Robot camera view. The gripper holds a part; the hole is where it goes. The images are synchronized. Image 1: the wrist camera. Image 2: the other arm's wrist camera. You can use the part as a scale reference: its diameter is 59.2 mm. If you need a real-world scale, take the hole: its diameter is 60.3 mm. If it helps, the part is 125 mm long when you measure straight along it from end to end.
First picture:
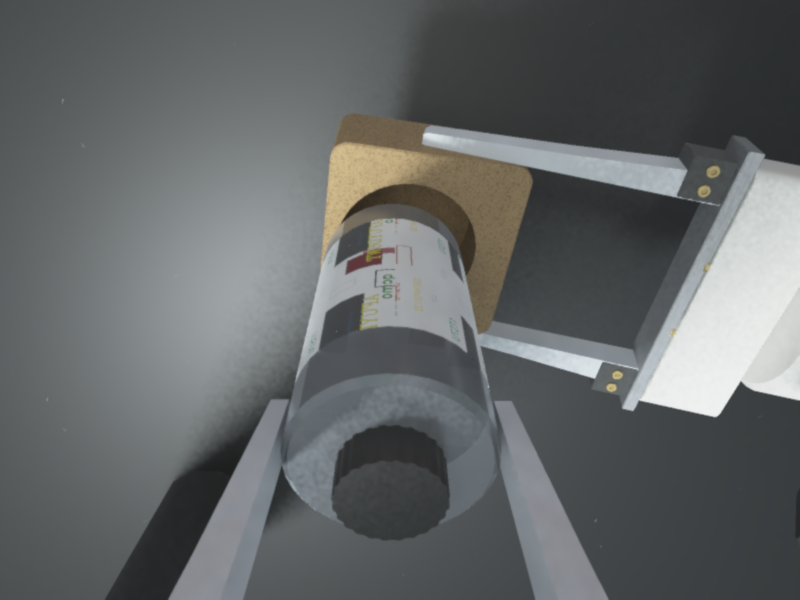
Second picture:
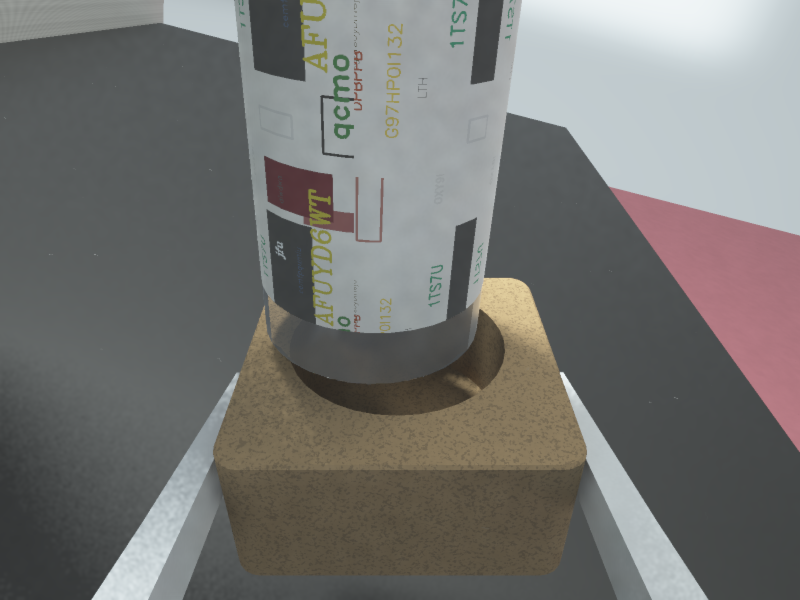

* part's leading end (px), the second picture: (372, 320)
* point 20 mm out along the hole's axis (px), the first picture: (406, 273)
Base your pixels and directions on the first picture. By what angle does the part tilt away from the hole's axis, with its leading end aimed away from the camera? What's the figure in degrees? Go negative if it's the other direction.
2
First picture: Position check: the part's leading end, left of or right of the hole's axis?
left
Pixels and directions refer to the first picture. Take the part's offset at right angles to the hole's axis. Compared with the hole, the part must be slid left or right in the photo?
Right
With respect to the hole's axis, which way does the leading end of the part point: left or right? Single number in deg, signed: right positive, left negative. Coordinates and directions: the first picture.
0
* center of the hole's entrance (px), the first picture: (406, 249)
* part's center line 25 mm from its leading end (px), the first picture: (392, 296)
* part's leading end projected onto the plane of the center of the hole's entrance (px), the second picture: (372, 330)
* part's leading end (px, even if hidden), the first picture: (392, 266)
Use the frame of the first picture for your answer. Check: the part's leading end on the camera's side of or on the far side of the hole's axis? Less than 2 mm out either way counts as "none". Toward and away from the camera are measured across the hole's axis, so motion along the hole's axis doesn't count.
far side
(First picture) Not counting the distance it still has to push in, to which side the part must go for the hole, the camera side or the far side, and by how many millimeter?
To the camera side, 6.3 mm.
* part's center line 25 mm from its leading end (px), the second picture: (373, 242)
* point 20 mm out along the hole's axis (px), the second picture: (397, 279)
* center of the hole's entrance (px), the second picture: (397, 340)
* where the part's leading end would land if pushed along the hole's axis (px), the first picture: (392, 262)
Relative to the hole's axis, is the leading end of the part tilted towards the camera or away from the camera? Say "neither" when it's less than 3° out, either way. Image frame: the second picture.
neither
